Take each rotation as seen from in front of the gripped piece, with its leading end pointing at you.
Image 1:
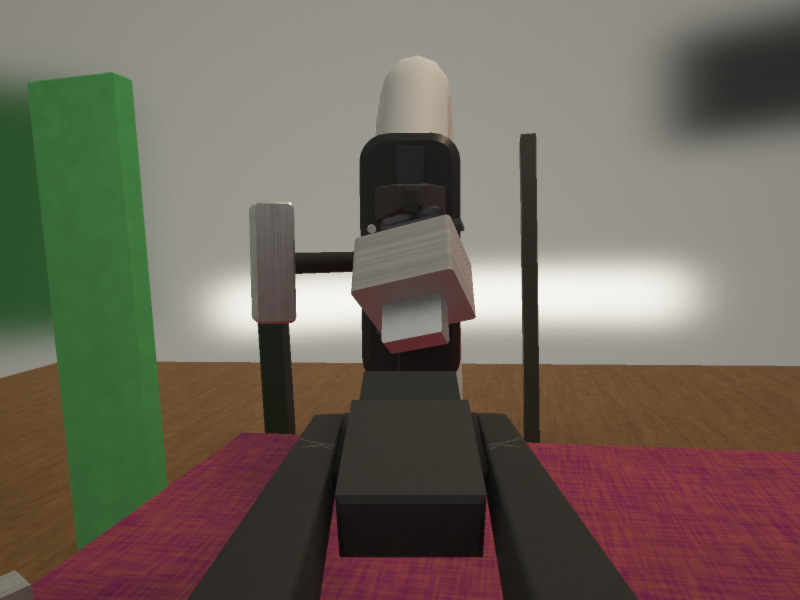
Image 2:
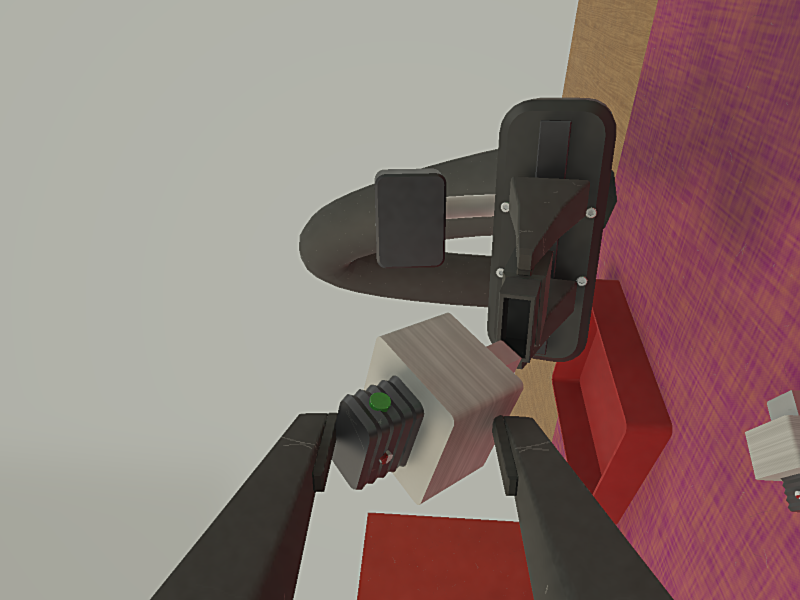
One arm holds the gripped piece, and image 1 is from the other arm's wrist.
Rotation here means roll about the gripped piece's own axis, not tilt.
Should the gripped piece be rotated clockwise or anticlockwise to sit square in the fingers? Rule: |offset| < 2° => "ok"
clockwise

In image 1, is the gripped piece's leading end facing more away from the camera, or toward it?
toward

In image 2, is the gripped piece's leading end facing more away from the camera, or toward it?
away

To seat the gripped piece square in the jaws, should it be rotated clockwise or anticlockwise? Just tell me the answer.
clockwise
